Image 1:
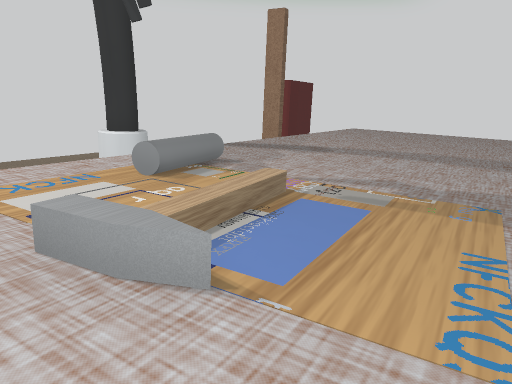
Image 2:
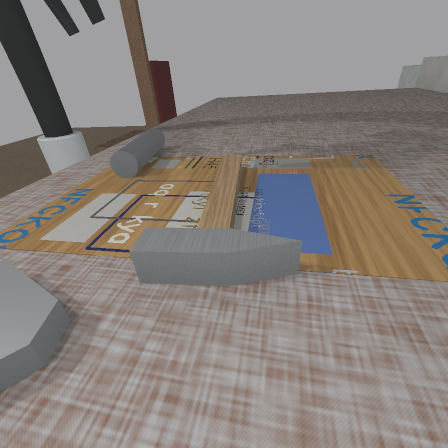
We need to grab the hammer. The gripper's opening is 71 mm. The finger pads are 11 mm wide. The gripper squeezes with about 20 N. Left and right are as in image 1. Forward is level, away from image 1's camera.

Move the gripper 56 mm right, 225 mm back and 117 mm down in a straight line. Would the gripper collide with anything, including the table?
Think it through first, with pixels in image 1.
Path of the gripper's tip: [141, 14] to [129, 173]
Height above the table: 165 mm to 48 mm
Nothing is in the way.
Answer: No
